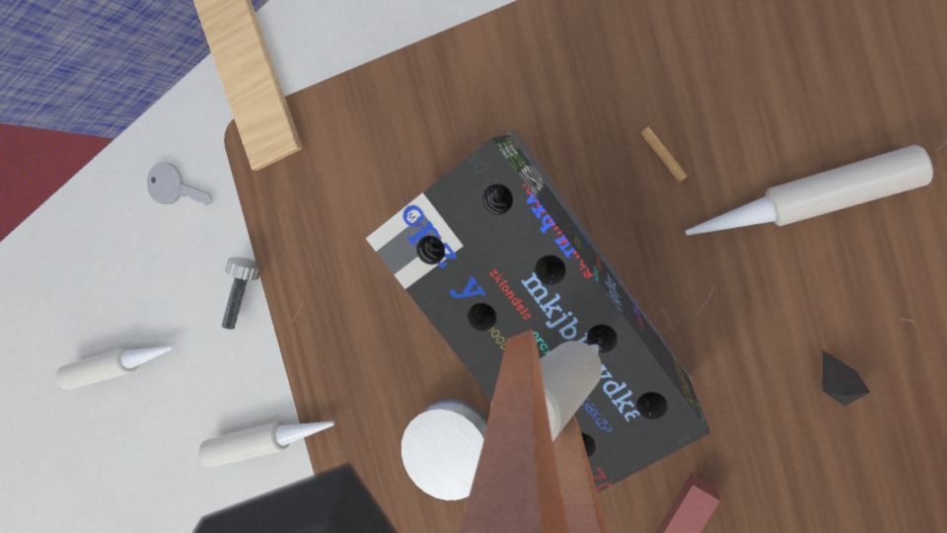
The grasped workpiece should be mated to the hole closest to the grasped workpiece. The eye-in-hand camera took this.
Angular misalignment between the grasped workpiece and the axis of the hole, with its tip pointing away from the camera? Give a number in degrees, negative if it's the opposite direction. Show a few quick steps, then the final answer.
Tip at (595, 347)
50 mm back along its center line: (566, 375)
If it were straight, that would be at (597, 409)
The difference has a component of 31.2 px towards the camera
At about 3.02 px/mm, that's 31.2 / 3.02 = 10.3 mm
Its tail end leans asin(10.3 / 50) = 12° that way, so its tip points away from the camera
Answer: 12
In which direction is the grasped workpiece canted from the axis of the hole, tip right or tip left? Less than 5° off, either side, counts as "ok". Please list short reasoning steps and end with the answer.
Tip at (595, 347)
50 mm back along its center line: (566, 375)
If it were straight, that would be at (597, 409)
The difference has a component of 29.4 px left
At about 3.33 px/mm, that's 29.4 / 3.33 = 8.8 mm
Its tail end leans asin(8.8 / 50) = 10° that way, so its tip points right
Answer: Right
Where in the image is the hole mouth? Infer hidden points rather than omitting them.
(601, 338)
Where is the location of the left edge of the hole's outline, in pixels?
(586, 339)
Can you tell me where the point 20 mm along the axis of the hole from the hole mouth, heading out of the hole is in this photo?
(602, 358)
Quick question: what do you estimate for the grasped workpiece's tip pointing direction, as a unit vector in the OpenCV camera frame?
[0.37, -0.04, 0.93]
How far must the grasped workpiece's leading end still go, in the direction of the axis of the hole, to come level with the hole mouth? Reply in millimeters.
7.2 mm
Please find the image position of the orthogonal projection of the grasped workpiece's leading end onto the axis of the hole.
(602, 345)
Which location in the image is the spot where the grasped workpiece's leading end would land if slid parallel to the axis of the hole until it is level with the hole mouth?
(595, 340)
